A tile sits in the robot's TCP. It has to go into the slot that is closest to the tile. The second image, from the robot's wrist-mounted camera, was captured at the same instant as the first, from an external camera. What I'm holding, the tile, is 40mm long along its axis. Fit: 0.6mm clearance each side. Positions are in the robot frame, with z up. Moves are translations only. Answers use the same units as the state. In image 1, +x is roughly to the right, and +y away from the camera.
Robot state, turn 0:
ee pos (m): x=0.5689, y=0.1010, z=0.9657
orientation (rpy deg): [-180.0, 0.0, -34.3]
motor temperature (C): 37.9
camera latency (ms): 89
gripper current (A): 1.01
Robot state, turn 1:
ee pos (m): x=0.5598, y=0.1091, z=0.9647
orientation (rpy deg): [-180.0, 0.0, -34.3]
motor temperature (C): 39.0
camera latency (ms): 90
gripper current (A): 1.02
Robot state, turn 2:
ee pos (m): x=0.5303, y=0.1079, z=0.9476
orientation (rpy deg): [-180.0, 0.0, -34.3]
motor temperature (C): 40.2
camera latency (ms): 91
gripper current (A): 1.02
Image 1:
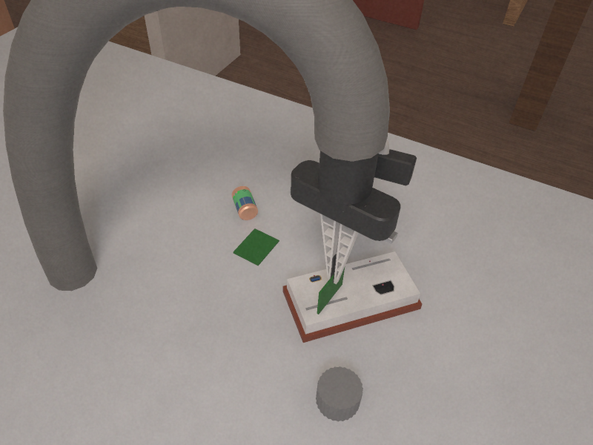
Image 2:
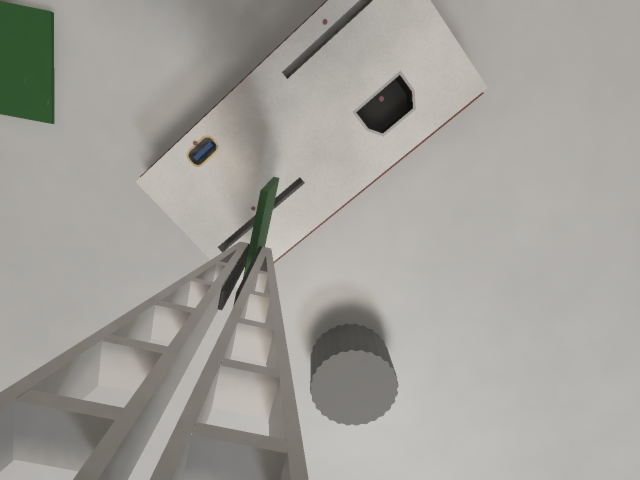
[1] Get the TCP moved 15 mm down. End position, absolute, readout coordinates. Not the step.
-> x=0.5303, y=0.1079, z=0.9326

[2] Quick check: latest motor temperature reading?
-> 40.2 C
